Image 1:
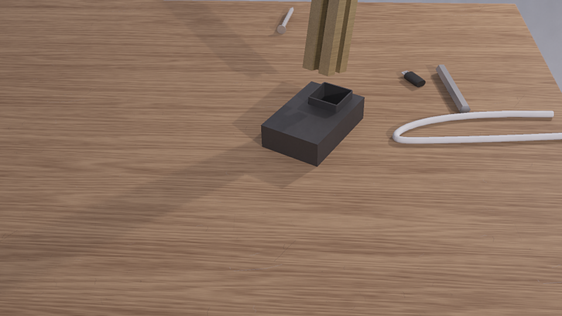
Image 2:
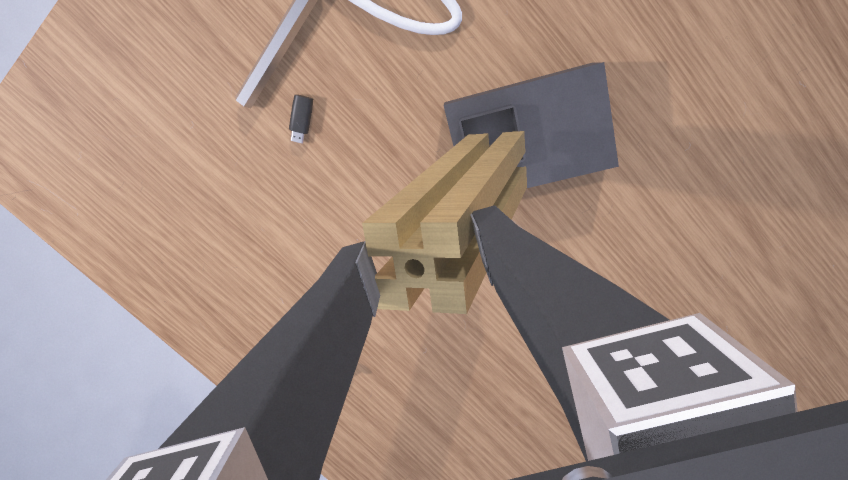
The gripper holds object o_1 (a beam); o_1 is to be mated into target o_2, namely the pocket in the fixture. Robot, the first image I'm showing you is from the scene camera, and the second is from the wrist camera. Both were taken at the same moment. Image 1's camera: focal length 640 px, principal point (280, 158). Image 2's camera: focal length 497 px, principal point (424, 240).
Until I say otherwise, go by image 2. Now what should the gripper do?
Tilt the beam's tail end 14.7 degrees to the right and 4.1 degrees toward the top of the picture, pivoting on its tip. Roll it 8.1 degrees anticlockwise, as seen from its tail end. Move the beam 1.6 mm to the left and 7.4 mm toward the top of the picture. Then guide it straight in.
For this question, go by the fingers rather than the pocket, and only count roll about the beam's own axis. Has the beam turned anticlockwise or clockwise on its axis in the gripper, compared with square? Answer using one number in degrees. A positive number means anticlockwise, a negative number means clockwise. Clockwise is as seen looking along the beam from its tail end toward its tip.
-9.0
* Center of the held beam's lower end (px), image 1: (324, 69)
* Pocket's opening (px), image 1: (330, 93)
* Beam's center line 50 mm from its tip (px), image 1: (332, 17)
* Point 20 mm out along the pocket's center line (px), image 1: (331, 75)
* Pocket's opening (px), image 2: (492, 140)
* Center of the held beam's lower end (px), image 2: (497, 160)
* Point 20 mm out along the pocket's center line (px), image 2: (494, 145)
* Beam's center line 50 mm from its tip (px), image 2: (476, 188)
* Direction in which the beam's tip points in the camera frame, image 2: [0.32, -0.38, 0.87]
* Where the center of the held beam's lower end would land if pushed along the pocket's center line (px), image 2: (494, 153)
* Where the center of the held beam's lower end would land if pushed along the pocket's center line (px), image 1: (323, 91)
